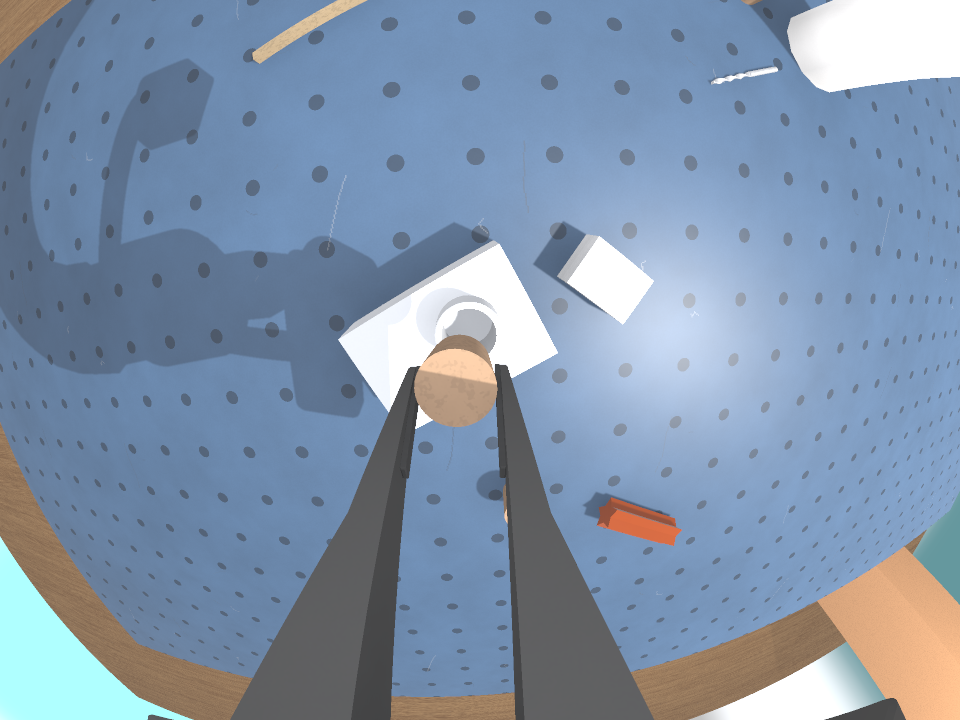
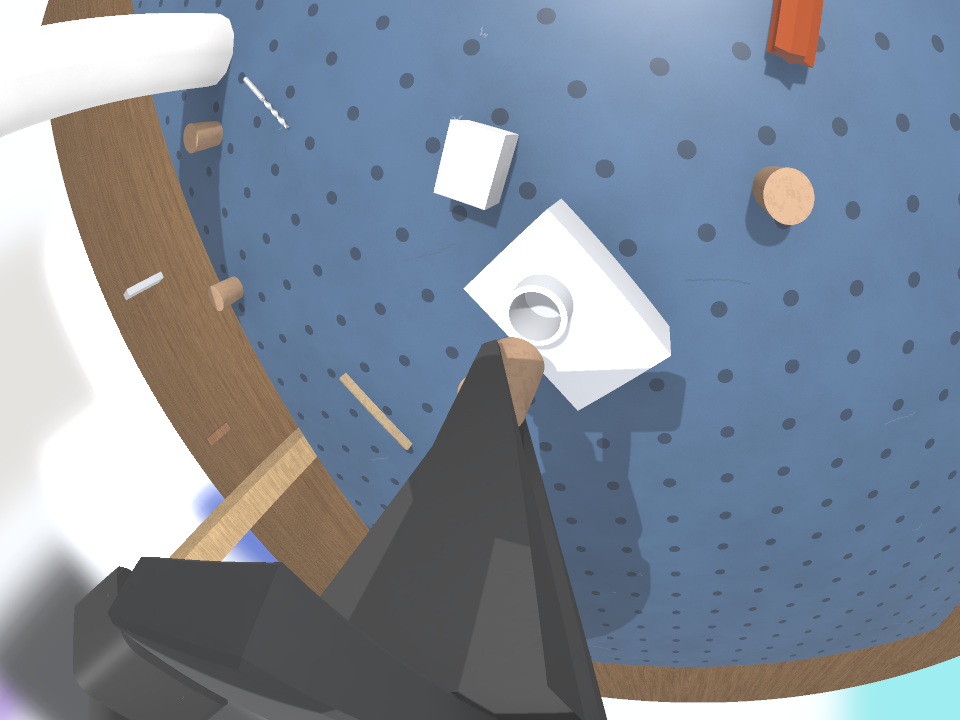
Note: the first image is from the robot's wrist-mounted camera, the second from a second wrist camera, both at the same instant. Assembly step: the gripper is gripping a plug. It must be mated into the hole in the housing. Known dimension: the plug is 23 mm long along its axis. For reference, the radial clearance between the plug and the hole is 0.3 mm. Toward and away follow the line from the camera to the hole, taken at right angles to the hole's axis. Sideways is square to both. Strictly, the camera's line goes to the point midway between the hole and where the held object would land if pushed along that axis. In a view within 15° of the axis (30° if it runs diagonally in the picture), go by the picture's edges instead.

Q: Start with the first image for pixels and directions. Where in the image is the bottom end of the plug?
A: (459, 364)

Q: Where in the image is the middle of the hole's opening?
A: (469, 335)

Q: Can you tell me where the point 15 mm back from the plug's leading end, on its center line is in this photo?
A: (457, 379)

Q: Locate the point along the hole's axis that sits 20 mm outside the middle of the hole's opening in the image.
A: (470, 351)

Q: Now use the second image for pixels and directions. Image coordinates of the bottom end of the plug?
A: (517, 361)

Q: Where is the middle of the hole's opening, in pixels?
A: (534, 317)

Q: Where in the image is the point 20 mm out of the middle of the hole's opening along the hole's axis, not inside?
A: (520, 339)

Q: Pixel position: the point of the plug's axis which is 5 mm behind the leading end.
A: (512, 369)

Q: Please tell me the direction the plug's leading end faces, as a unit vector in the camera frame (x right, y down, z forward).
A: [0.41, -0.54, 0.73]

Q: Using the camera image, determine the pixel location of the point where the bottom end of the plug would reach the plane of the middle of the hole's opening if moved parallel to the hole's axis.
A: (538, 324)

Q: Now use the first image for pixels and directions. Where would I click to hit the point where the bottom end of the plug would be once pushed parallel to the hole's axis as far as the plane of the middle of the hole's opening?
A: (459, 338)

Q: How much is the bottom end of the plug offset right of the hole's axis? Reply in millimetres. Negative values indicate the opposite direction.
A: -3.7

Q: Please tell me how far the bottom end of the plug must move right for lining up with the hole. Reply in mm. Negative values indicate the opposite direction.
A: 3.7

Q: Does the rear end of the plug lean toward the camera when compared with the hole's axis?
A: yes

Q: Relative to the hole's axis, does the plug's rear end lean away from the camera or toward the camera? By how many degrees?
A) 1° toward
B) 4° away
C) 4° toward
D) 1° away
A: C

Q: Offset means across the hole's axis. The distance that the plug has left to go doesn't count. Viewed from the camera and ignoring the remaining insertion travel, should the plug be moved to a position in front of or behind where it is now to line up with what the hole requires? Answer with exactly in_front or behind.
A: in_front

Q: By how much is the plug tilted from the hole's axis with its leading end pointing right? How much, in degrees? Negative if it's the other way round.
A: 3
